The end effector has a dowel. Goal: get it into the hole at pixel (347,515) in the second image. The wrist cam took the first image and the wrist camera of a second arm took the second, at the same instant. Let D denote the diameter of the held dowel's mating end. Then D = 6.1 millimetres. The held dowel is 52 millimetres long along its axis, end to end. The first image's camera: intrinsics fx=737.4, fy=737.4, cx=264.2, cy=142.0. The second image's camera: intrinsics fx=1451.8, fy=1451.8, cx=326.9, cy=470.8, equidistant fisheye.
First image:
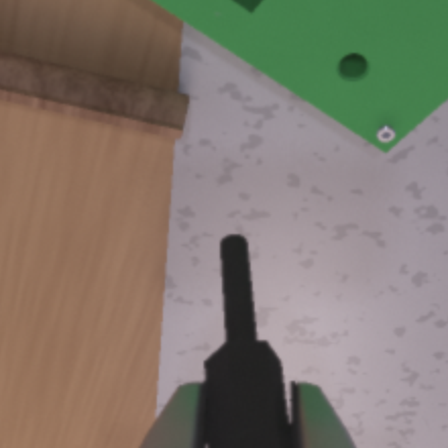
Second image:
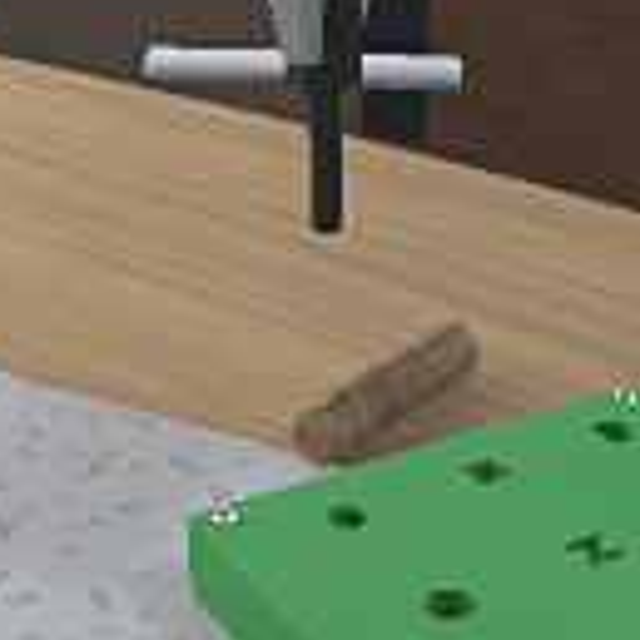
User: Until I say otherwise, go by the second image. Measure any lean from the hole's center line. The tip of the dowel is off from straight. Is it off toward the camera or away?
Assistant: away
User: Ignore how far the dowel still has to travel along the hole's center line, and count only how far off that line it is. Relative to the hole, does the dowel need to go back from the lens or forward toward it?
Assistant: Forward toward the lens, 32.3 mm.
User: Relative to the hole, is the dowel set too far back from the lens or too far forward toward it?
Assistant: Too far back from the lens, 32.3 mm.
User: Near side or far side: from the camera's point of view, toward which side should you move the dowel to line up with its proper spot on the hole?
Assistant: Near side
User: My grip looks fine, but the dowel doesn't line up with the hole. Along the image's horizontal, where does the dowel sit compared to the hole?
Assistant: To the left of it.
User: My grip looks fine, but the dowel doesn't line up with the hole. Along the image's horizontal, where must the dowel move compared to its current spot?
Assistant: To the right of it.
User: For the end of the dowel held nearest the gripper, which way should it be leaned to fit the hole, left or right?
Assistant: right
